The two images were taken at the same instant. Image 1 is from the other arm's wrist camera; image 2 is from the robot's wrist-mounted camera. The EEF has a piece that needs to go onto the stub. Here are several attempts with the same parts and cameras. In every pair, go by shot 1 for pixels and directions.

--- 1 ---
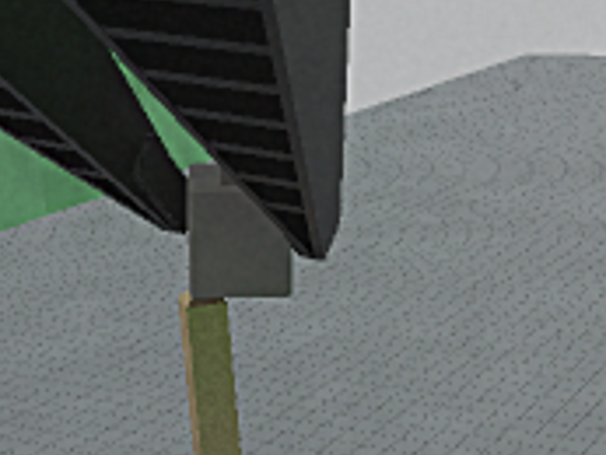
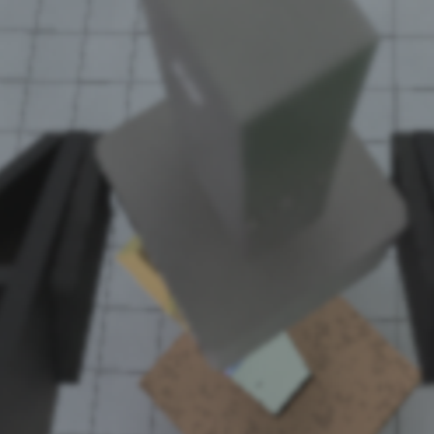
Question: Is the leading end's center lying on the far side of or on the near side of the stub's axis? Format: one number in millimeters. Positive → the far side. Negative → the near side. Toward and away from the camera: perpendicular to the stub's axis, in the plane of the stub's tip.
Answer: -3.1
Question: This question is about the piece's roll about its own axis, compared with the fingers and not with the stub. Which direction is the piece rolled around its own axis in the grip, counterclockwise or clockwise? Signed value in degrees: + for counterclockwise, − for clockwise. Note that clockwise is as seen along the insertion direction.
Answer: 32
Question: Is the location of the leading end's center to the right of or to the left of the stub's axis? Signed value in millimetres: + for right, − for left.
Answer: 7.1
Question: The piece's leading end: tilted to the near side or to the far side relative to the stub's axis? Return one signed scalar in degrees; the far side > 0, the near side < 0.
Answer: 5
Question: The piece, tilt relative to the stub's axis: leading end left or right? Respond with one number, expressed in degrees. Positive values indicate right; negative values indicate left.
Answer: -4
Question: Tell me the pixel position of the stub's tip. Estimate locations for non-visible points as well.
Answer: [201, 291]
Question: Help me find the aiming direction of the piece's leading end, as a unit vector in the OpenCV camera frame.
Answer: [-0.03, 0.94, 0.33]

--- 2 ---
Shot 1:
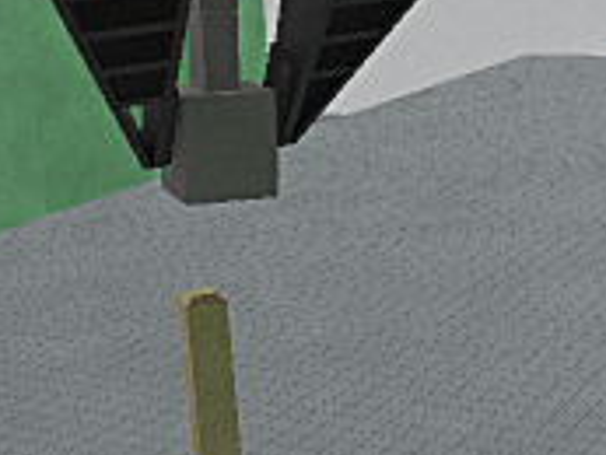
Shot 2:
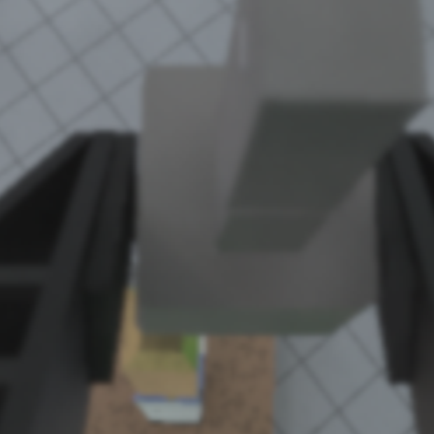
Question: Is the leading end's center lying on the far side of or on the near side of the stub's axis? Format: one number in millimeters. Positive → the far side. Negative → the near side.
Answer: 8.1
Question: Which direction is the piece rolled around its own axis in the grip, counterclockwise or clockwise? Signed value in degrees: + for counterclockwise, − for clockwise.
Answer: 0
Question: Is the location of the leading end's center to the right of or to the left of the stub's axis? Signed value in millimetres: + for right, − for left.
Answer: 4.9
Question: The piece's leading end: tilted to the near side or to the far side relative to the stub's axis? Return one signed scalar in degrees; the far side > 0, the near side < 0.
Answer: -1
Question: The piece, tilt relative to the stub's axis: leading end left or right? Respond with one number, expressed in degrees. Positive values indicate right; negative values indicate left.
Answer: -3
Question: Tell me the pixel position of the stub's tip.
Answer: [201, 291]
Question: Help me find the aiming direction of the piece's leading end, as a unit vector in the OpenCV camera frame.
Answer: [0.01, 0.97, 0.25]

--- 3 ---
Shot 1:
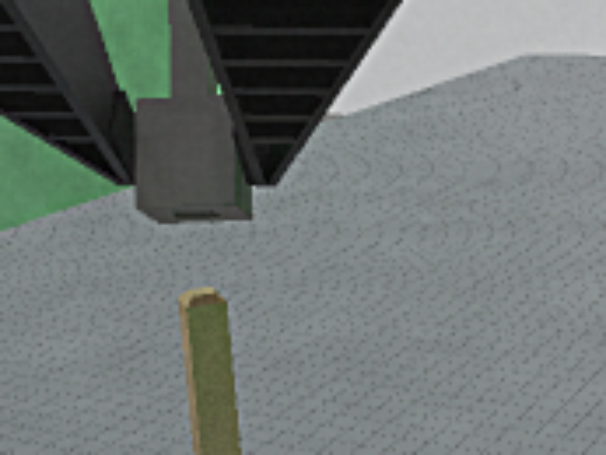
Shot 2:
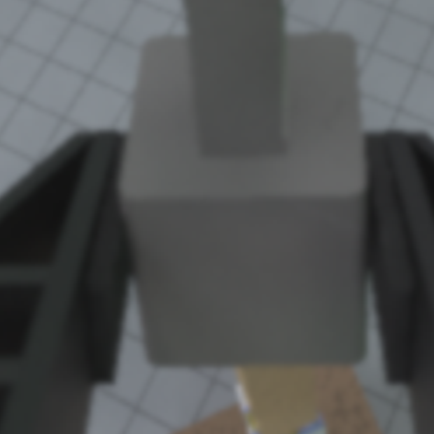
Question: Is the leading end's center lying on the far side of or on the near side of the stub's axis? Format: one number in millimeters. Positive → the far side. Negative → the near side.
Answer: -2.0
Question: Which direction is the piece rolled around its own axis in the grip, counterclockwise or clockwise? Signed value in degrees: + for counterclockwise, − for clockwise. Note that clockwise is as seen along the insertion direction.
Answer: -2
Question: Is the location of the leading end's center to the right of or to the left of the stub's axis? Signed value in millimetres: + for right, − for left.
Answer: 0.4
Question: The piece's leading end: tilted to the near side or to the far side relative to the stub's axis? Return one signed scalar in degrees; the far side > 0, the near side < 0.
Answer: -22
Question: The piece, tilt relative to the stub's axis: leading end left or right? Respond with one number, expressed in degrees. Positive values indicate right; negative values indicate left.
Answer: -5
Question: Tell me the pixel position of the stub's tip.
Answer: [201, 291]
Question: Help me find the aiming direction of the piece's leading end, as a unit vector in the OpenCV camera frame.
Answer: [0.03, 0.99, -0.12]

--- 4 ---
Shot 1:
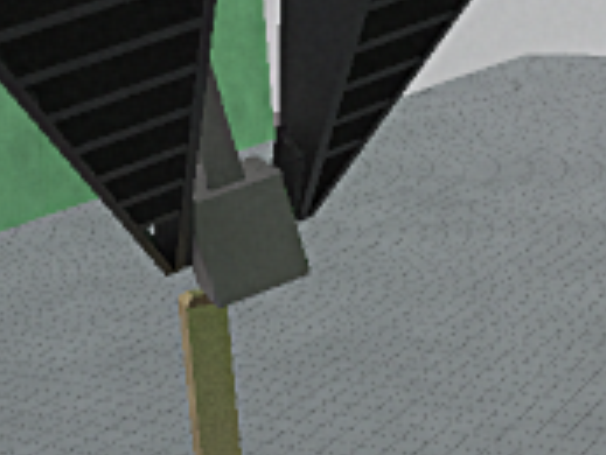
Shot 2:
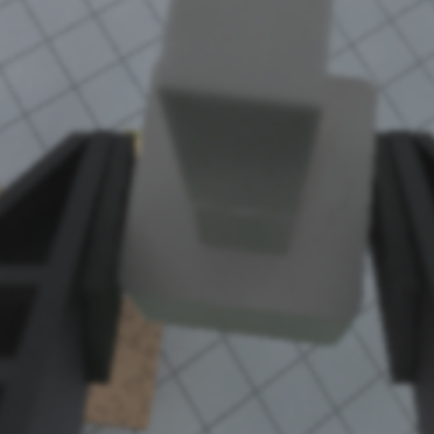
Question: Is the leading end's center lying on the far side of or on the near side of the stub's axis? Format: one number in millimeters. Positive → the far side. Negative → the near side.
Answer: -2.0
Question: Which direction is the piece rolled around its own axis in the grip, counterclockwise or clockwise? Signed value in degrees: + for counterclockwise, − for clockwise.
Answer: -7
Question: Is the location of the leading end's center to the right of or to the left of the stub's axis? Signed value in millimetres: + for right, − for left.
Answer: 9.3
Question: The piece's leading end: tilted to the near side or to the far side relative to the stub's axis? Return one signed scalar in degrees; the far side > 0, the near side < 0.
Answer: 3
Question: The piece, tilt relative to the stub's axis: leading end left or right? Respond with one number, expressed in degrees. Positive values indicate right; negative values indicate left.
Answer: 12
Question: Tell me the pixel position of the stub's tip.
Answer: [201, 291]
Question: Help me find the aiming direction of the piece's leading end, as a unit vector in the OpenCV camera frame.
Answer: [0.25, 0.91, 0.33]

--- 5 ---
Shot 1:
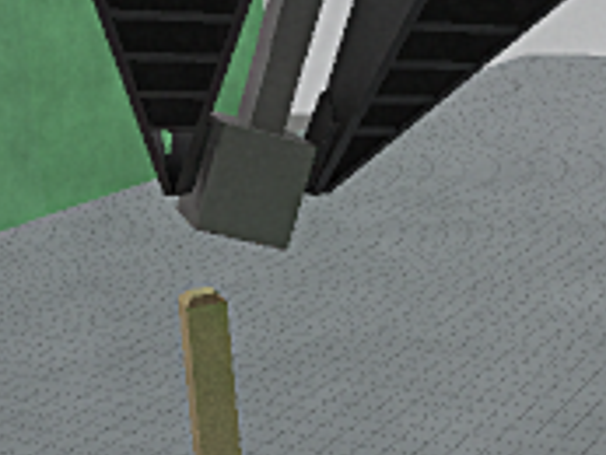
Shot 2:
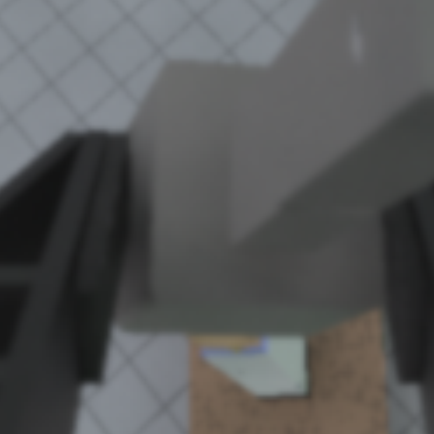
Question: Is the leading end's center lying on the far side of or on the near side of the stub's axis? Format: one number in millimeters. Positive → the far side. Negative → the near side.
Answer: 1.2
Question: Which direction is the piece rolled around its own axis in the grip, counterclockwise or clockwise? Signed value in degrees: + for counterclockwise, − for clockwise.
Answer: 0
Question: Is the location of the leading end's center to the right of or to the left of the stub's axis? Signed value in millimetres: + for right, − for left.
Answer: 6.1
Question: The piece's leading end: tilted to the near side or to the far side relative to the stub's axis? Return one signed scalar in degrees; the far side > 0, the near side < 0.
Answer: -3
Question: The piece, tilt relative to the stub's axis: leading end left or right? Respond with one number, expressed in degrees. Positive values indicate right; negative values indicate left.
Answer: -21
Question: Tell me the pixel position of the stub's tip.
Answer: [201, 291]
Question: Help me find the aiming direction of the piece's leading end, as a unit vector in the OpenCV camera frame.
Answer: [-0.29, 0.95, 0.15]
